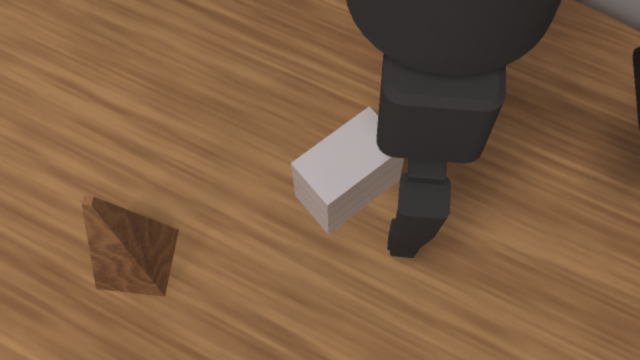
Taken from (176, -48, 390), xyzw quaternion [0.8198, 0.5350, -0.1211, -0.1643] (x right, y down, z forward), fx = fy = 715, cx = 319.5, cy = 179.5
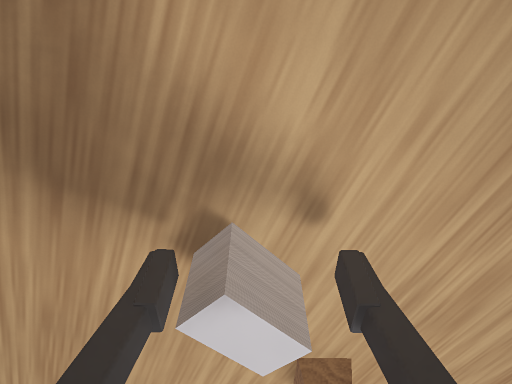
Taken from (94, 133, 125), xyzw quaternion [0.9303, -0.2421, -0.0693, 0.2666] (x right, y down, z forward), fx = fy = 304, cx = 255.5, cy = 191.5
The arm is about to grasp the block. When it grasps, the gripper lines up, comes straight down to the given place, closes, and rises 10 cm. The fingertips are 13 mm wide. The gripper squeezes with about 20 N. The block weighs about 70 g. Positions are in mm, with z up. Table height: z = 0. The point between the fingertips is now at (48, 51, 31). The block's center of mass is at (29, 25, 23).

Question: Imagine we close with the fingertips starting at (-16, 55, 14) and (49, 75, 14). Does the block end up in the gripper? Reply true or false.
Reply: false
